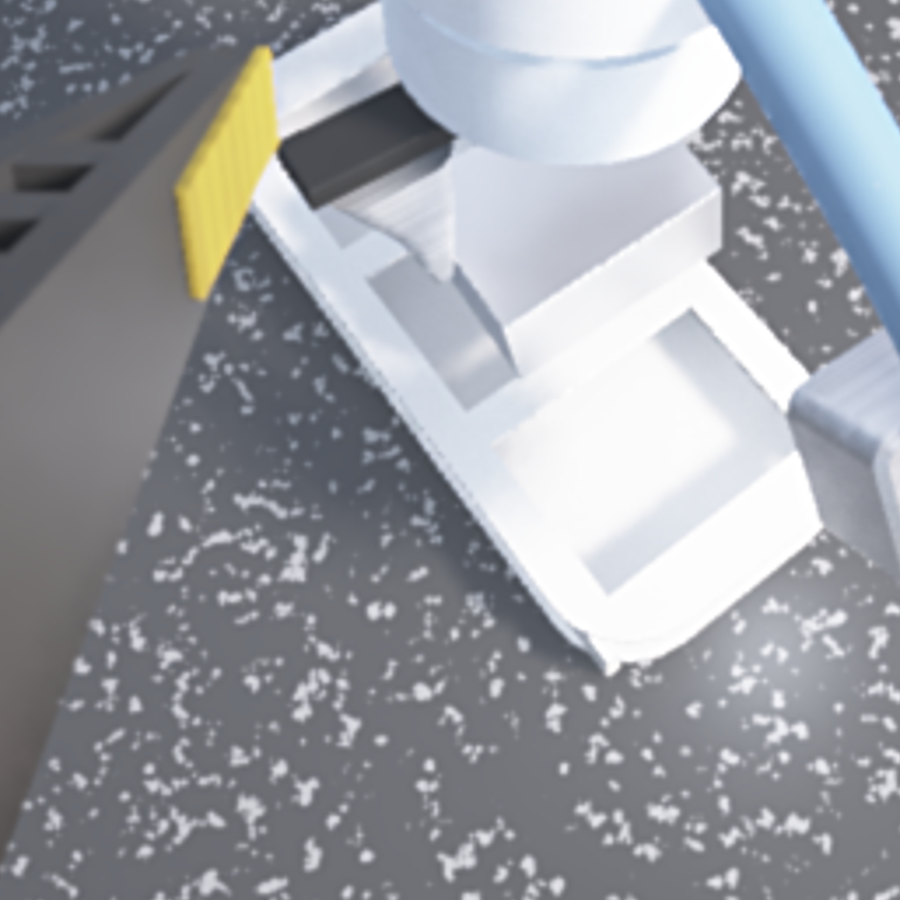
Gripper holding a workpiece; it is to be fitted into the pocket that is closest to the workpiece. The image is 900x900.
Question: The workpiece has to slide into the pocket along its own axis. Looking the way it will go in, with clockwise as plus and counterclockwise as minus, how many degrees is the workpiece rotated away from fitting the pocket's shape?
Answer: +3°
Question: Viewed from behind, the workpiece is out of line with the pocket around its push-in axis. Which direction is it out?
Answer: Clockwise
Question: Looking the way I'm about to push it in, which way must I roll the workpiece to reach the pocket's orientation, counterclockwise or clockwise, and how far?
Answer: Counterclockwise, 3°.
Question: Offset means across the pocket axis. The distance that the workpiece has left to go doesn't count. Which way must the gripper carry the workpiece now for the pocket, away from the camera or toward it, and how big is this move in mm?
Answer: Toward the camera, 2.9 mm.
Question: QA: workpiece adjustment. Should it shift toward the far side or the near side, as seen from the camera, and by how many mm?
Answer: Near side, 2.9 mm
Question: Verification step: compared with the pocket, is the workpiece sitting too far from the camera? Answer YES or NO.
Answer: YES
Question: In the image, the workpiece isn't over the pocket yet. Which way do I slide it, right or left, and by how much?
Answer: Left, 12.5 mm
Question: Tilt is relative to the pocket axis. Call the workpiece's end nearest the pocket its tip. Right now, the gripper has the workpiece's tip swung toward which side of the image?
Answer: Right
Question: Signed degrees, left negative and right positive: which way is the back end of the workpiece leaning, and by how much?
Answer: -4°
